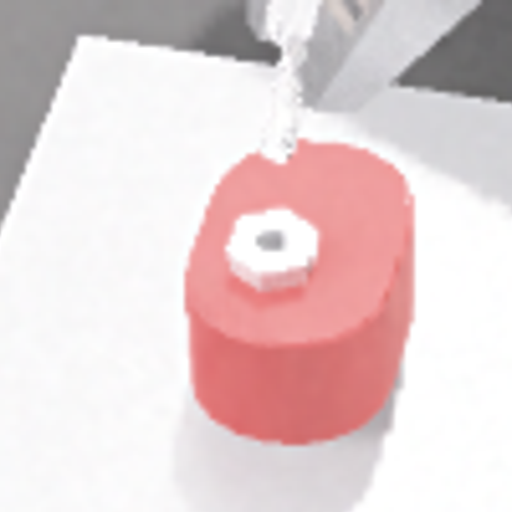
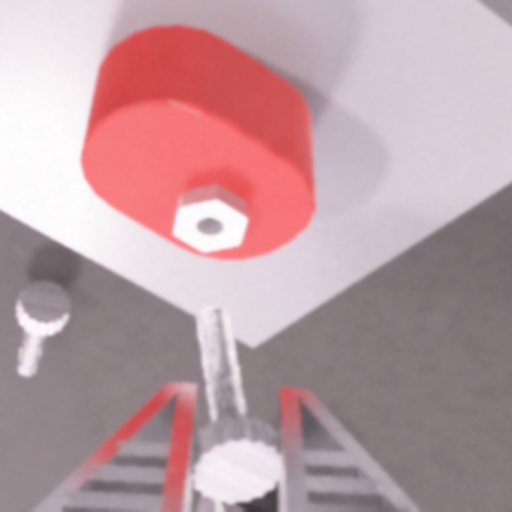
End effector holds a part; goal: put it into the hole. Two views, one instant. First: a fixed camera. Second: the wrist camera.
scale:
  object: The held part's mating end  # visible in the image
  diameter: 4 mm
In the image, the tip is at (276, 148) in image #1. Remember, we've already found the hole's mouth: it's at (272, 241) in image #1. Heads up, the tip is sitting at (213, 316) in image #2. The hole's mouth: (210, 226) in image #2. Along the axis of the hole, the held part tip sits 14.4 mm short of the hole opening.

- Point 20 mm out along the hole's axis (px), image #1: (267, 104)
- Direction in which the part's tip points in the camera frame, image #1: [-0.20, 0.48, 0.86]
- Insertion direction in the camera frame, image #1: [0.01, 0.55, 0.83]
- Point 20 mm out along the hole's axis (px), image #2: (202, 359)
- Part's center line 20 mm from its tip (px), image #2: (236, 458)
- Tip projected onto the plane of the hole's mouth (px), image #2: (217, 224)
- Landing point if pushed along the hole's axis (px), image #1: (280, 245)
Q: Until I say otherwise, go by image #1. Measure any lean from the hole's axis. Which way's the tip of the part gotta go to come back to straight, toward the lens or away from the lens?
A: Toward
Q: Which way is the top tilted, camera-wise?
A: Toward the camera.
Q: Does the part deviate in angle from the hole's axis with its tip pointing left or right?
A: Left
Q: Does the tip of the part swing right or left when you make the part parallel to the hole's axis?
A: Right
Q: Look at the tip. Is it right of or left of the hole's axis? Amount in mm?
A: Right, 1 mm
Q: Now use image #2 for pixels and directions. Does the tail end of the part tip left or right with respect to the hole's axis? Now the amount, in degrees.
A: Right, 9°
